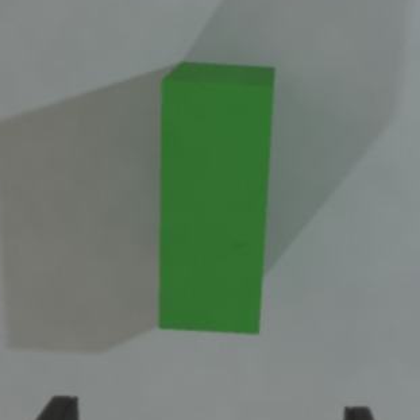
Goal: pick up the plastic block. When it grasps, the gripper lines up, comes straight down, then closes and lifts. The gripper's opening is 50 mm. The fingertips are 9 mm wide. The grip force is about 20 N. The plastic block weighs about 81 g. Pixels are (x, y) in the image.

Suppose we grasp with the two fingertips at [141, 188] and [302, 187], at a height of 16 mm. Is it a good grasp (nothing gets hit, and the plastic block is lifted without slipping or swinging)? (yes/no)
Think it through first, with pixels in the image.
Way in: clear.
The fingers overlap it by 26 mm from their tips.
Width at the pads: 29 mm
Once gripped, the pads press on it head-on.
Weight: about 81 g
Center of mass: [219, 193], 1 mm horizontally from the middle of where it's gripped
The pads can hold that.
Answer: yes
